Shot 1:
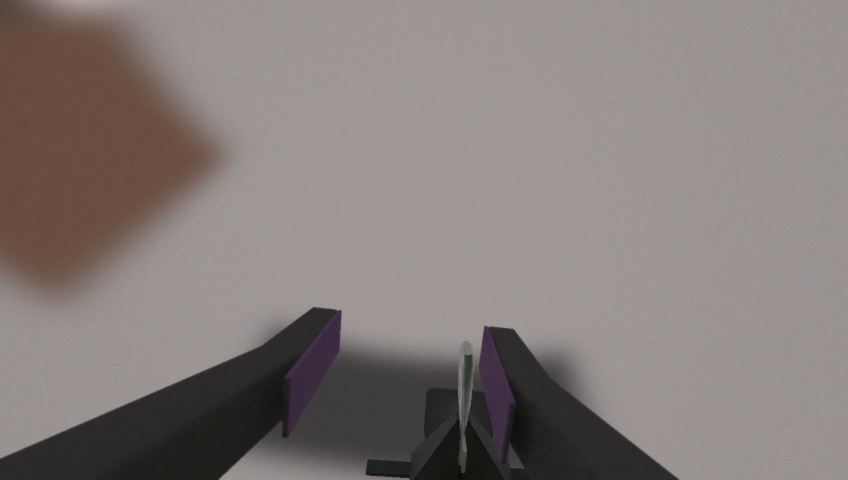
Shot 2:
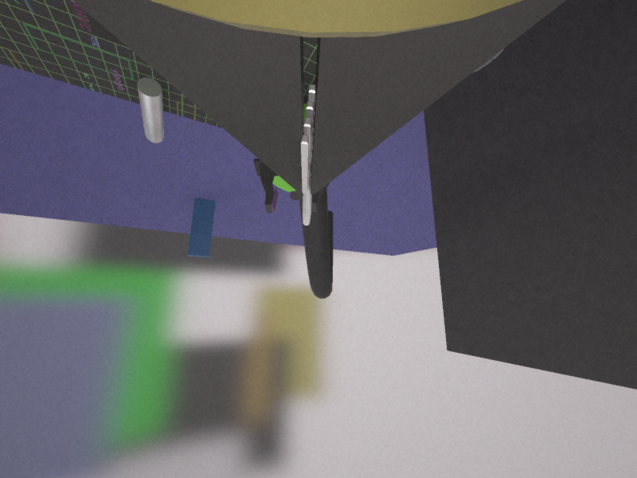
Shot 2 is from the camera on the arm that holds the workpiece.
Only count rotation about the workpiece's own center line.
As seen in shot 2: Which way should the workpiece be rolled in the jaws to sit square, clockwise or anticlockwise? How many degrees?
6 degrees anticlockwise

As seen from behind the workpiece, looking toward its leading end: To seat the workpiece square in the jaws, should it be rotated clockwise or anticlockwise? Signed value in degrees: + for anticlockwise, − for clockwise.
6
